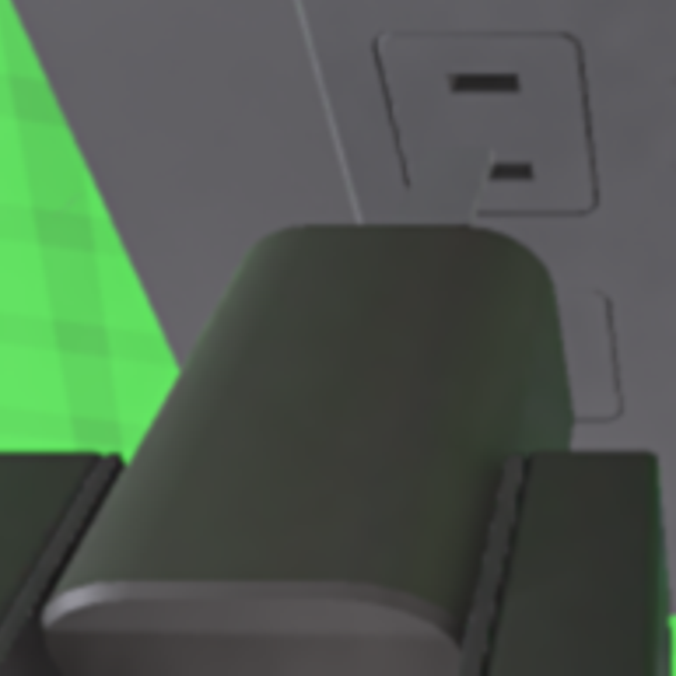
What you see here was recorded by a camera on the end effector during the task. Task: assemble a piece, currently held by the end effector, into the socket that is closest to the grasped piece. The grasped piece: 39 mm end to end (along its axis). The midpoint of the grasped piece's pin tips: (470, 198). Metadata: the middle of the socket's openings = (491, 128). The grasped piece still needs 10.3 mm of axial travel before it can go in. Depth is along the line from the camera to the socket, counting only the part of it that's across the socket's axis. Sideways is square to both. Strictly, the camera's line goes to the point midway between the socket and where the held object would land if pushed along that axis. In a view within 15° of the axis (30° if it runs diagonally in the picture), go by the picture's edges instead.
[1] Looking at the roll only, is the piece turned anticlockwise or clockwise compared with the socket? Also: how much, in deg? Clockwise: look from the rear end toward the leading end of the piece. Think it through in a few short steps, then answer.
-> Across its leading end, its midline runs from (438, 198) to (503, 198)
Matched to the socket, that would run from (438, 198) to (503, 198)
So it's rolled about 0°
Answer: 0°
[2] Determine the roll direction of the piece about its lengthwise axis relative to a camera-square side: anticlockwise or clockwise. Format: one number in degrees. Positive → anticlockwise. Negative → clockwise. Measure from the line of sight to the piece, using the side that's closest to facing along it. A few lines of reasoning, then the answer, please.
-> Across its leading end, its midline runs from (438, 198) to (503, 198)
Square to the camera, that would run from (438, 189) to (502, 206)
So it's rolled about 21° anticlockwise
Answer: 21
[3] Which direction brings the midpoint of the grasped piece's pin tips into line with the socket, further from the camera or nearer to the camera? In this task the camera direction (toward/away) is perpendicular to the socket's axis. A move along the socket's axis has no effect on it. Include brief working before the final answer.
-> Leading end at (470, 198), socket at (491, 128)
Gap along the axis ≈ 10.3 mm
Pushed straight in, it lands at (496, 120)
Its miss has a component of 9.3 px nearer to the camera
Scale that way ≈ 6.86 px/mm
Offset = 9.3 / 6.86 = 1.4 mm
Answer: further
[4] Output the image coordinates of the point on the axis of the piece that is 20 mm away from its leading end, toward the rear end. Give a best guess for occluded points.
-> (401, 402)
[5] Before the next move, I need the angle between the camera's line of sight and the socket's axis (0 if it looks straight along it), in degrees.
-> 47
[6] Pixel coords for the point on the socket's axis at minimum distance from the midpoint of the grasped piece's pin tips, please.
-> (465, 206)
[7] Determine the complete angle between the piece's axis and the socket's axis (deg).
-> 0
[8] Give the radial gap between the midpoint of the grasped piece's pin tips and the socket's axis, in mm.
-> 1.4
